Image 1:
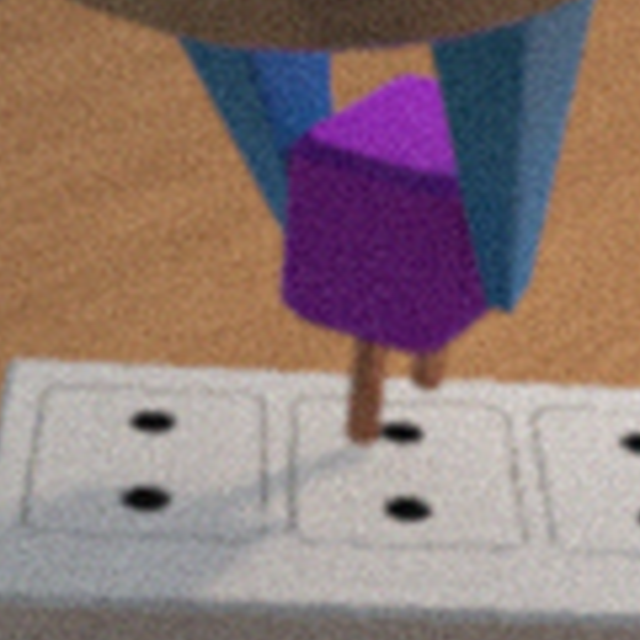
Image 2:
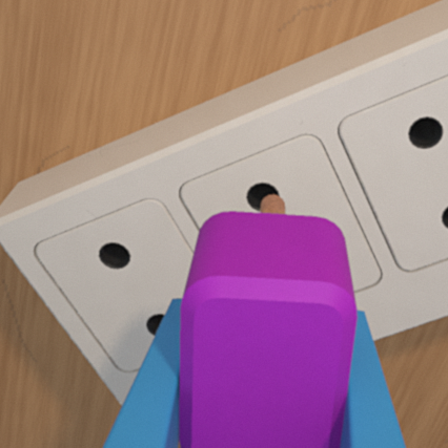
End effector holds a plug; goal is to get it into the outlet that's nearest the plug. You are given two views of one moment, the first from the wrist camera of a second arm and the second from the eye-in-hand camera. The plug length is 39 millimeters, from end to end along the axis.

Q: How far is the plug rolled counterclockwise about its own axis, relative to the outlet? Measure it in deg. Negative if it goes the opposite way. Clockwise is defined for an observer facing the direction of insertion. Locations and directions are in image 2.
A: -28.2
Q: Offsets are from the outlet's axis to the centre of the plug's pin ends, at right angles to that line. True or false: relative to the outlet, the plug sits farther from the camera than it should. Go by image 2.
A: False
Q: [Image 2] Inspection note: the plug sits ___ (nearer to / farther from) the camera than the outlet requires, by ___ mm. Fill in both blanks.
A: Nearer to, 1 mm
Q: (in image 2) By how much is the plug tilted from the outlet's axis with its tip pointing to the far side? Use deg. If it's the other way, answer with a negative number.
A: 3.3
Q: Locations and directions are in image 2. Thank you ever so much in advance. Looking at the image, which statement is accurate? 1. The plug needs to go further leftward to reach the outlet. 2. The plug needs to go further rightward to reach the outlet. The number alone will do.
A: 2
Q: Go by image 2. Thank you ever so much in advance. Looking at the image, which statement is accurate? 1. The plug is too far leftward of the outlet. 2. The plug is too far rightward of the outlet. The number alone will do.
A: 1
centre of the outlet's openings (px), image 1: (404, 470)
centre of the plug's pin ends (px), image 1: (394, 412)
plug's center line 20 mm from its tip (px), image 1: (410, 268)
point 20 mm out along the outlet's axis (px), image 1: (415, 332)
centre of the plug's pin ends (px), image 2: (269, 251)
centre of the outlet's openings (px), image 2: (283, 236)
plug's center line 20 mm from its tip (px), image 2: (267, 311)
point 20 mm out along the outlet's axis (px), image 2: (281, 297)
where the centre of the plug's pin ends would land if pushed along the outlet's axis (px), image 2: (271, 231)
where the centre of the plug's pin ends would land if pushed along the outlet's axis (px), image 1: (390, 461)
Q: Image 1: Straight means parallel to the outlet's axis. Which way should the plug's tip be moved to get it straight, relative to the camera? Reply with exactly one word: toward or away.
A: away
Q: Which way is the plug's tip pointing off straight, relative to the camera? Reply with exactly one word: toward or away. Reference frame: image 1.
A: toward
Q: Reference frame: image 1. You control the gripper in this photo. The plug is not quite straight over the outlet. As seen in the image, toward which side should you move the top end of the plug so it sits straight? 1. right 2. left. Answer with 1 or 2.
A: 2
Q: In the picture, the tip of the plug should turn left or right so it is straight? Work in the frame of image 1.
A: right
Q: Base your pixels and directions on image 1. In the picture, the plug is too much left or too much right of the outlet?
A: Too much left
